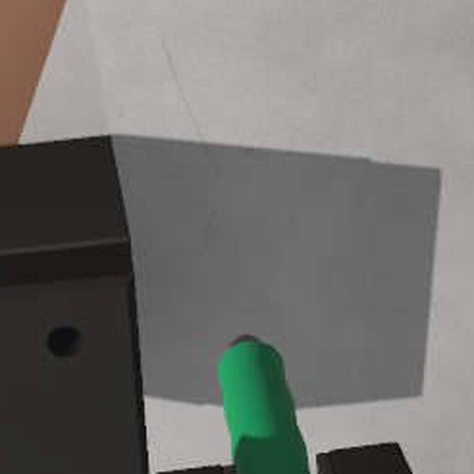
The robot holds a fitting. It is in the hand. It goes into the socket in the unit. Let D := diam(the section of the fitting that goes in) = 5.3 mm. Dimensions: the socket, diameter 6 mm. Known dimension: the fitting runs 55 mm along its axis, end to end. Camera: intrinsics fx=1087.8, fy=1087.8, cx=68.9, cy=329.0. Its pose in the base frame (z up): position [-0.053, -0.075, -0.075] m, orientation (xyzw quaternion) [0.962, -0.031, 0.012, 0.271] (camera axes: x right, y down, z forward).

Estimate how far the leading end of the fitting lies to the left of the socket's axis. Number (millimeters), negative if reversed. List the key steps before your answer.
Leading end at (245, 344), socket at (64, 342)
Gap along the axis ≈ 4.6 mm
Pushed straight in, it lands at (240, 329)
Its miss has a component of 174.3 px right
Scale that way ≈ 6.19 px/mm
Offset = 174.3 / 6.19 = 28.2 mm
Final answer: -28.2
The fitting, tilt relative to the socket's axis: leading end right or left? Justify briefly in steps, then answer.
Leading end at (245, 344)
30 mm back along its center line: (271, 462)
If it were straight, that would be at (284, 463)
The difference has a component of 13.4 px left
At about 7.49 px/mm, that's 13.4 / 7.49 = 1.8 mm
Its back end leans asin(1.8 / 30) = 3° that way, so its leading end points right
Final answer: right
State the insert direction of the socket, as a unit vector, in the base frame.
[0.00, 0.00, -1.00]
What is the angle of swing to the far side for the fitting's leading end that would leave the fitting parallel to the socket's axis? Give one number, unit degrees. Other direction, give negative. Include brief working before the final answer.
Leading end at (245, 344)
30 mm back along its center line: (271, 462)
If it were straight, that would be at (284, 463)
The difference has a component of 2.8 px to the near side
At about 5.74 px/mm, that's 2.8 / 5.74 = 0.5 mm
Its back end leans asin(0.5 / 30) = 1° that way, so its leading end points to the far side
Final answer: -1
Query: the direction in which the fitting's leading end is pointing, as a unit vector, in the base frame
[0.06, -0.01, -1.00]
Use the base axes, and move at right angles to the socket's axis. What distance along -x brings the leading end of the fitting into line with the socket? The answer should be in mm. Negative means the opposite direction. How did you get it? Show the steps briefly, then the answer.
Move right ≈ -28.1 mm, along [0.99, 0.15, 0.00]
Move to the far side ≈ -4.2 mm, along [0.15, -0.99, 0.00]
x: -28.1 × 0.99 + -4.2 × 0.15 = -28.4 mm
Final answer: 28.4
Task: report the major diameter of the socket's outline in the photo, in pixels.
37 px
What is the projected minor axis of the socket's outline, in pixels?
31 px
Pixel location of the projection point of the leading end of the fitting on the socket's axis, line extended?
(66, 357)
